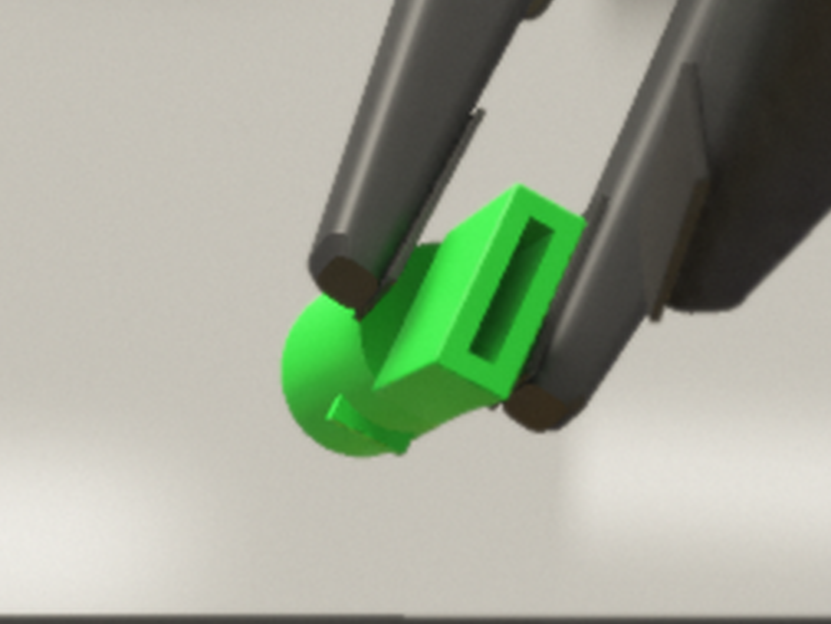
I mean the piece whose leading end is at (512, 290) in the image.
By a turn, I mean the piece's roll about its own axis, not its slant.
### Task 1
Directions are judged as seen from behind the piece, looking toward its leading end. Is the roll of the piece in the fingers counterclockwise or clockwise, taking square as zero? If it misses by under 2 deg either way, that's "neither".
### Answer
clockwise
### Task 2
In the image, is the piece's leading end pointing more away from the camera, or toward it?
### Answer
toward
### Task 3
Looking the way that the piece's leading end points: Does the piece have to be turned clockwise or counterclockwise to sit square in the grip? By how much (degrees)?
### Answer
counterclockwise, 6 deg
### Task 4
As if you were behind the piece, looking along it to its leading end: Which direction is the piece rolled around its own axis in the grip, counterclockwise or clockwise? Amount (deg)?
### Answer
clockwise, 6 deg
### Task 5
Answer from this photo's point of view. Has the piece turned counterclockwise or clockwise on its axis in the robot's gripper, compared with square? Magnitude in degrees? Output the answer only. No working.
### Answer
counterclockwise, 6 deg
